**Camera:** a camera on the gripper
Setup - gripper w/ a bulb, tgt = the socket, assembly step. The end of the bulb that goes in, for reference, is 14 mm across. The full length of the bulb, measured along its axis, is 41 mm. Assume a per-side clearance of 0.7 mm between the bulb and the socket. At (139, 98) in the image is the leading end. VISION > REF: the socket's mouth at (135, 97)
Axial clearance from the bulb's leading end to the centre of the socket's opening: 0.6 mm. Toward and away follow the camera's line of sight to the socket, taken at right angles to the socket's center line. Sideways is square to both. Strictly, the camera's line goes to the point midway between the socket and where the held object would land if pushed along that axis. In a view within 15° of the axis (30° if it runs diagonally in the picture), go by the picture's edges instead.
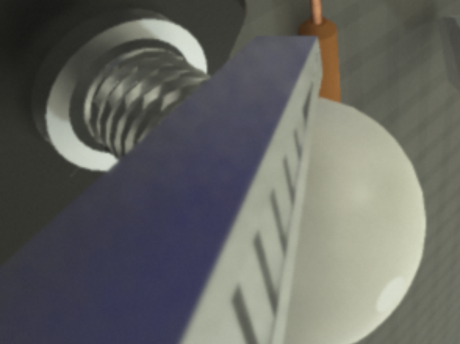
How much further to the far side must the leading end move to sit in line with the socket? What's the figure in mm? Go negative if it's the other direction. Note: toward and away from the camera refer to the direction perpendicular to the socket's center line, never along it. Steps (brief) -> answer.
Leading end at (139, 98), socket at (135, 97)
Gap along the axis ≈ 0.6 mm
Pushed straight in, it lands at (137, 96)
Its miss has a component of 0.7 px to the far side
Scale that way ≈ 6.48 px/mm
Offset = 0.7 / 6.48 = 0.1 mm
Answer: -0.1
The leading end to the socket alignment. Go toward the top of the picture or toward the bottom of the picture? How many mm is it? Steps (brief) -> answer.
Leading end at (139, 98), socket at (135, 97)
Gap along the axis ≈ 0.6 mm
Pushed straight in, it lands at (137, 96)
Its miss has a component of 2.1 px toward the top of the picture
Scale that way ≈ 8.65 px/mm
Offset = 2.1 / 8.65 = 0.2 mm
Answer: Down, 0.2 mm
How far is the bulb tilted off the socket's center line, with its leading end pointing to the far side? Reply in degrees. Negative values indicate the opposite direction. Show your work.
If it were straight, the bulb would be seen about 43° from end-on
It's seen about 38° from end-on
Its back end leans 43 - 38 = 5° to the near side, so its leading end points to the far side
Answer: 5
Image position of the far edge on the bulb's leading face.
(173, 124)
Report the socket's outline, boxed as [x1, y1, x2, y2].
[69, 38, 191, 153]
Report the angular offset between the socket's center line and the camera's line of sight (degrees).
42°
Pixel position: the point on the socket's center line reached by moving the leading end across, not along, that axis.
(137, 99)
